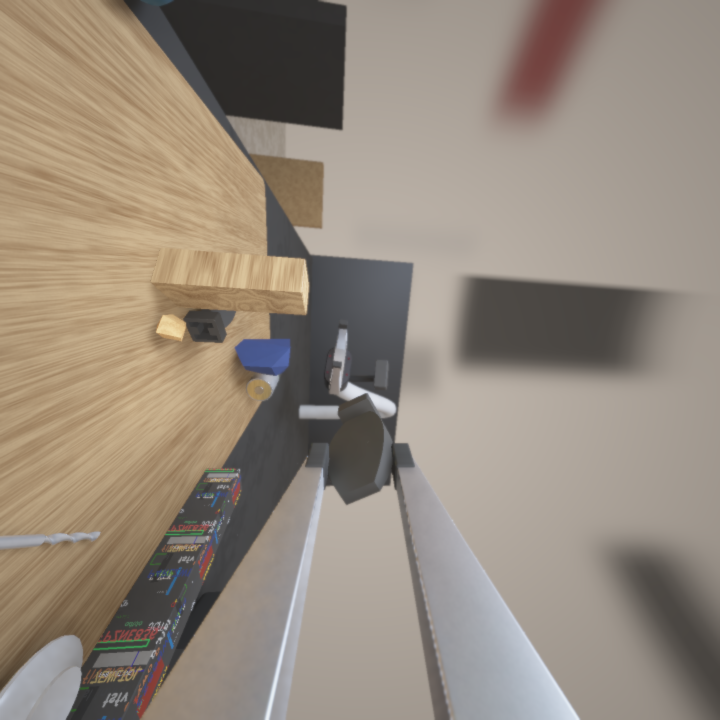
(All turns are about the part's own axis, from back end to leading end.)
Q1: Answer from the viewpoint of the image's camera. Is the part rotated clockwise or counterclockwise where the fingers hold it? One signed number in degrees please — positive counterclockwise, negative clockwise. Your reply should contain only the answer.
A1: 27

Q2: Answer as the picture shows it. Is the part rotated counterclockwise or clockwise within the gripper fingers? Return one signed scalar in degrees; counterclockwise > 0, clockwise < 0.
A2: 27

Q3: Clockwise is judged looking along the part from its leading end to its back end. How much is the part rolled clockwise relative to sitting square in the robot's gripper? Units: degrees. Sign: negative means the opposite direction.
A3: 27

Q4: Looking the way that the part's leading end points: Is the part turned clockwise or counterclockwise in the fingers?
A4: Counterclockwise
